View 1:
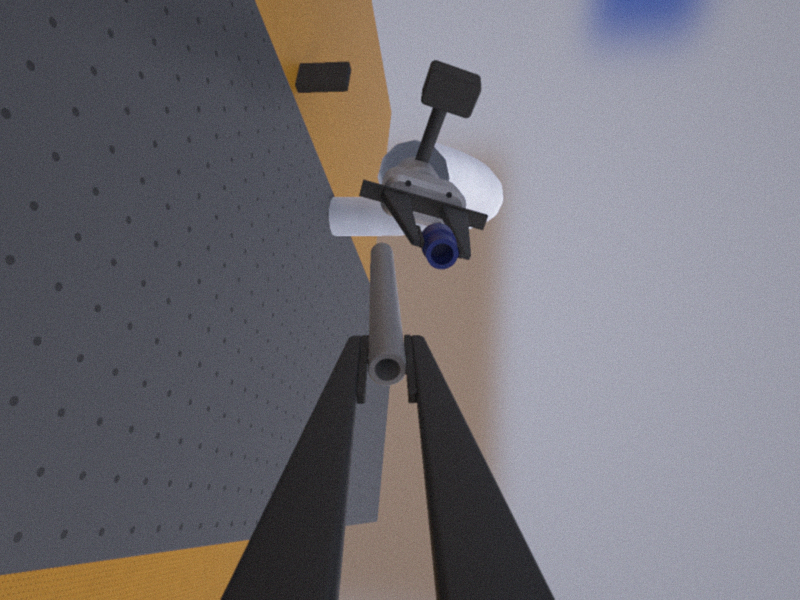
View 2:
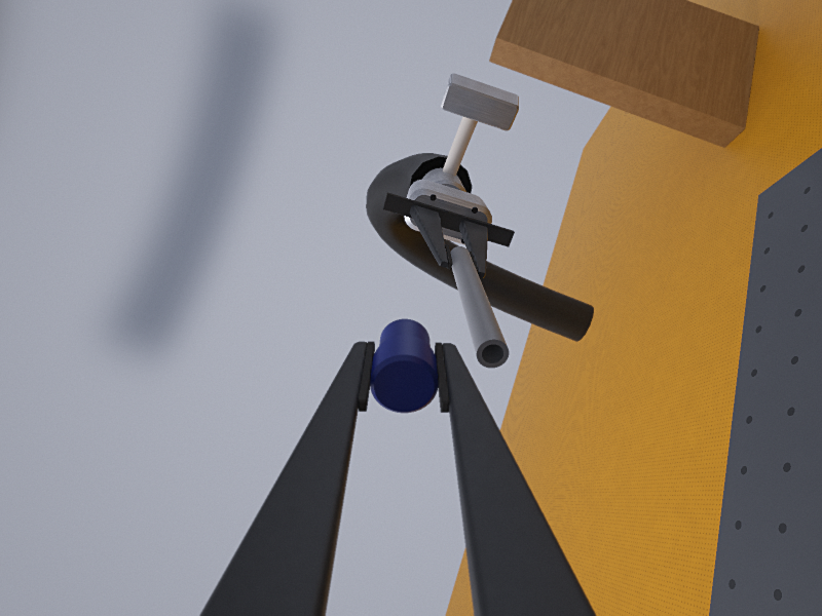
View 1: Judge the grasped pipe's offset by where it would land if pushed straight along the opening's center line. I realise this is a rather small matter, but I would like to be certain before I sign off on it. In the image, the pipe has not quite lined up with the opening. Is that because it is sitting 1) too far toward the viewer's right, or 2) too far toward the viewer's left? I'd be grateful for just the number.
2
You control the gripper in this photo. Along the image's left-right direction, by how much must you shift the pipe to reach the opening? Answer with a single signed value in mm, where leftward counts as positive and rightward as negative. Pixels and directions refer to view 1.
-33 mm
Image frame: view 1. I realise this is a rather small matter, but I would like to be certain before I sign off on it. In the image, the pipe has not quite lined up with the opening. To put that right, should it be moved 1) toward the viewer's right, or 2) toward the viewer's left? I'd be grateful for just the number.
1
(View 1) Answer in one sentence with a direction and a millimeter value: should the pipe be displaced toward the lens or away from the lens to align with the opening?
It should be displaced 9 mm away from the lens.
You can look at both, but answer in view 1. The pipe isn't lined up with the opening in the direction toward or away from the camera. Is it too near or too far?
Too near
